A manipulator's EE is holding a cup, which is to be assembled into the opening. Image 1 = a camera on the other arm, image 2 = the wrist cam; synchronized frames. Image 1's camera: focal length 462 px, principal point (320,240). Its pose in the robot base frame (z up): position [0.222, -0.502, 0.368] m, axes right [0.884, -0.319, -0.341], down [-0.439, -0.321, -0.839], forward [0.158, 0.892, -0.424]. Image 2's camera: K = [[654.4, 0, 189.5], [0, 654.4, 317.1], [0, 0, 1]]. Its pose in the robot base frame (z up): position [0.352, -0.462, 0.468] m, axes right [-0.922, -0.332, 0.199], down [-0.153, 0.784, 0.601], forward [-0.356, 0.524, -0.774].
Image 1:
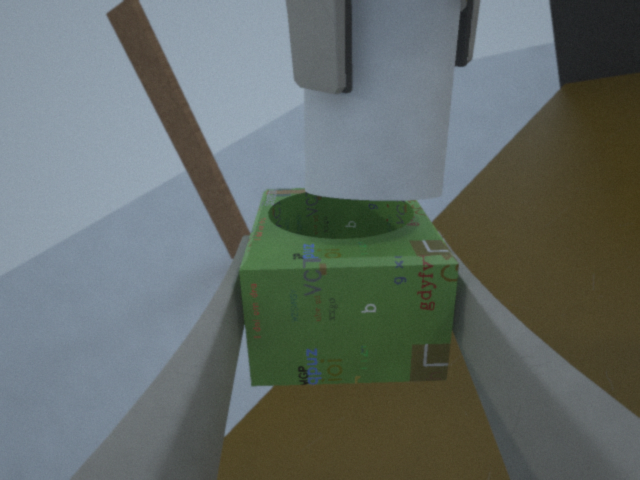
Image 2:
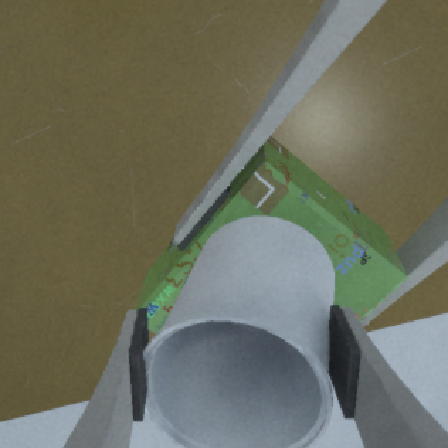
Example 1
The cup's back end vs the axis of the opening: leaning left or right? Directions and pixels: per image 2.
left

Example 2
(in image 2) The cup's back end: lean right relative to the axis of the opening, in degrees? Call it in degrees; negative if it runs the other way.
-9

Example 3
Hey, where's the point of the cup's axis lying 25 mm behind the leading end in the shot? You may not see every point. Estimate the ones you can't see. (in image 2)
(250,328)

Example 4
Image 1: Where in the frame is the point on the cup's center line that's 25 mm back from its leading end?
(376,105)

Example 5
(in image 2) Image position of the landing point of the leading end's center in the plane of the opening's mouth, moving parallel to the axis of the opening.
(263,263)

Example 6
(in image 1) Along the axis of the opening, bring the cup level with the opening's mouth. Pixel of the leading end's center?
(371,225)

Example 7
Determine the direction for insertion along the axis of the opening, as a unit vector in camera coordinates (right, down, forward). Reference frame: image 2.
[0.09, -0.48, 0.87]

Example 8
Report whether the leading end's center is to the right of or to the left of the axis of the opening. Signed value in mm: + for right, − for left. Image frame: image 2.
3.2

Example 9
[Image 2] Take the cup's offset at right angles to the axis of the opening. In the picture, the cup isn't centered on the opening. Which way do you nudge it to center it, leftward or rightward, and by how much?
Leftward, 3.2 mm

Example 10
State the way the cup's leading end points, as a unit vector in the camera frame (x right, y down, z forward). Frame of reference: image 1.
[-0.02, 0.98, 0.22]

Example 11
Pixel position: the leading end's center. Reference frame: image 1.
(372,191)

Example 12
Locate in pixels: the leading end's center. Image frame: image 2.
(264,278)

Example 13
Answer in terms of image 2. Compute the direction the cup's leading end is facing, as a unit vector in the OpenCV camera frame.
[0.24, -0.57, 0.79]

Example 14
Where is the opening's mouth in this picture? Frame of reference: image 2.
(254,312)

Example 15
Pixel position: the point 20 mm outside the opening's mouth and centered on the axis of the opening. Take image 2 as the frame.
(254,344)

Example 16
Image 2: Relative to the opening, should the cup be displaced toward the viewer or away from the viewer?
Away from the viewer

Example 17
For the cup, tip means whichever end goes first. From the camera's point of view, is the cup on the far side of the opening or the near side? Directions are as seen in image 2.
The near side

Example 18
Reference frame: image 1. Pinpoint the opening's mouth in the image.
(340,210)

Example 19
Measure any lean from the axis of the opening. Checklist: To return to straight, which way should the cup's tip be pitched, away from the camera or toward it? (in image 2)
The tip should be pitched 7° away from the camera.

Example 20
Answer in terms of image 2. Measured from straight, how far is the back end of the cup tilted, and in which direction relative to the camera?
7°, away from the camera

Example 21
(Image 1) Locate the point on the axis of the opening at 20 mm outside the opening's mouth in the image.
(340,152)

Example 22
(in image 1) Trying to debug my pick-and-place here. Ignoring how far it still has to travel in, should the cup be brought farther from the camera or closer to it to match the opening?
Farther

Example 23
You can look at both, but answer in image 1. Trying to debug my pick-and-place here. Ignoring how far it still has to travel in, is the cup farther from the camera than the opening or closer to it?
Closer
